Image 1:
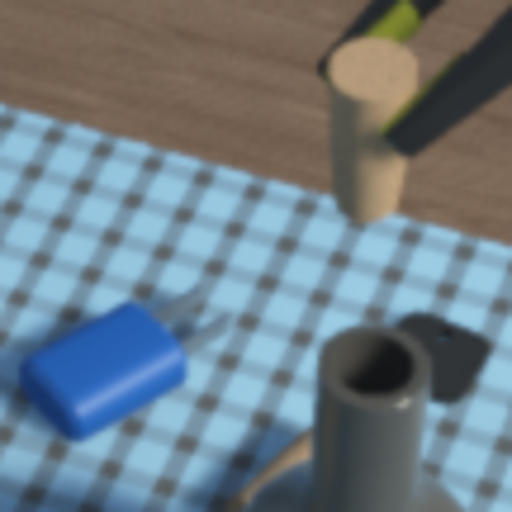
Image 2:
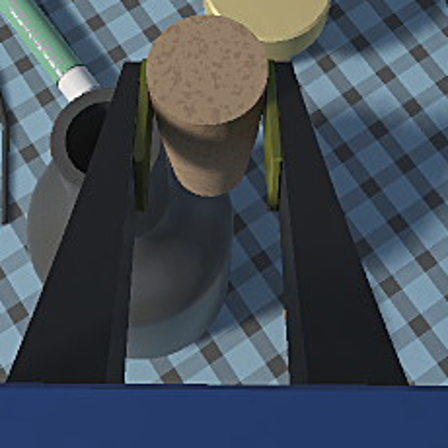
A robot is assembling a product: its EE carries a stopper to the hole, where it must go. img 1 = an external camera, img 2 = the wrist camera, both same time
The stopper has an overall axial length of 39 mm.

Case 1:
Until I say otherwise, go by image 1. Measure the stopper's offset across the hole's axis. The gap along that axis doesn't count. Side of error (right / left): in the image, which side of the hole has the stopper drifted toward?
Left

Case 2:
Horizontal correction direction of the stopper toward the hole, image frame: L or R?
R

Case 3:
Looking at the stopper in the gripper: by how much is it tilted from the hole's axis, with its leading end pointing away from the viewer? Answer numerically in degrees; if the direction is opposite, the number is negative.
2

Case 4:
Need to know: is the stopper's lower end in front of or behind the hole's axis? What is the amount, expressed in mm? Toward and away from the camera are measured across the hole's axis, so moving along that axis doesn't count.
24.9 mm behind

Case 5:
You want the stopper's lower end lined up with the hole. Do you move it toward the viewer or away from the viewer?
Toward

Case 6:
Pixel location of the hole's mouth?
(373, 365)

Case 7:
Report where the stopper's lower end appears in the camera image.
(365, 198)

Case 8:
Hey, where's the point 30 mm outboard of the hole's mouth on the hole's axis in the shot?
(382, 270)

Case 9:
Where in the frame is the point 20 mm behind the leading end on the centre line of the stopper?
(369, 134)

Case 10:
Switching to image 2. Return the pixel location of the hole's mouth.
(106, 139)

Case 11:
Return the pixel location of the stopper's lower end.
(210, 160)

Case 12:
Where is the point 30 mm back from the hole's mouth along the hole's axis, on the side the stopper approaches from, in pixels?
(90, 85)

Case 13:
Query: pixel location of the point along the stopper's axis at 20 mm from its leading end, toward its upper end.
(208, 118)

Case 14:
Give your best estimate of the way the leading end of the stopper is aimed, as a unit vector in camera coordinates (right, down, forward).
[0.02, 0.42, 0.91]

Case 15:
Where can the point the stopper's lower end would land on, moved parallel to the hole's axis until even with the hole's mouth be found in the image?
(209, 198)

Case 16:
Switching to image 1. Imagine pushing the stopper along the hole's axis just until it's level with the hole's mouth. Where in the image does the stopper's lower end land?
(359, 276)
